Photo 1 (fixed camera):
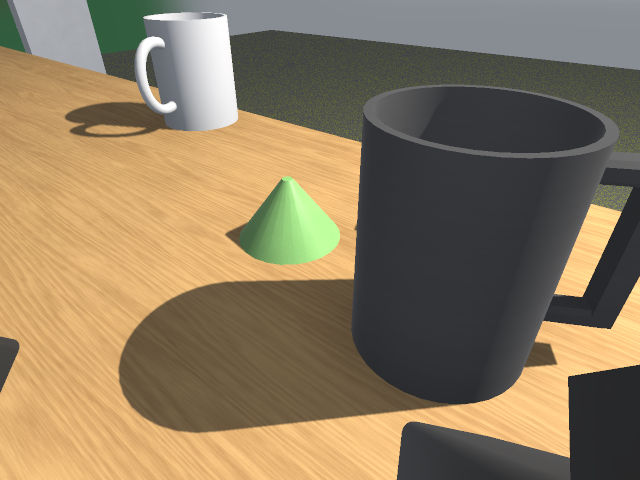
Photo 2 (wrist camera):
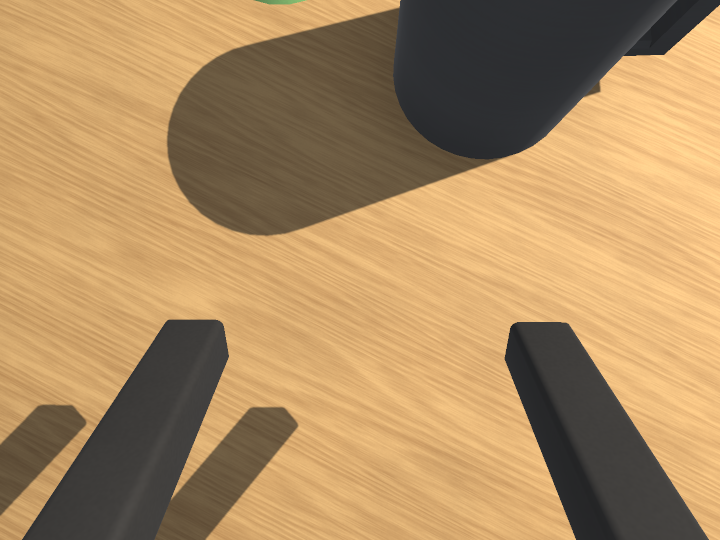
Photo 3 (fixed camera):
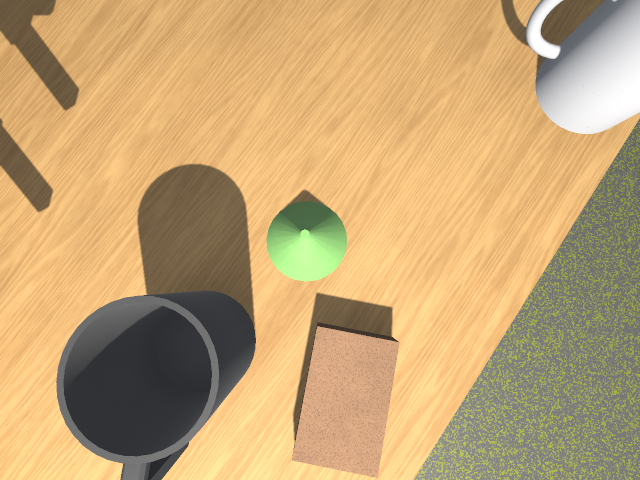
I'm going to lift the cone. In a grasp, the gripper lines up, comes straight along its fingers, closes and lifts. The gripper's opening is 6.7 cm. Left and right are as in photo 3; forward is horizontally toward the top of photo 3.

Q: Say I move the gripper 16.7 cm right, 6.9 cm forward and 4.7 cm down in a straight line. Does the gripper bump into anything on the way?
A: No
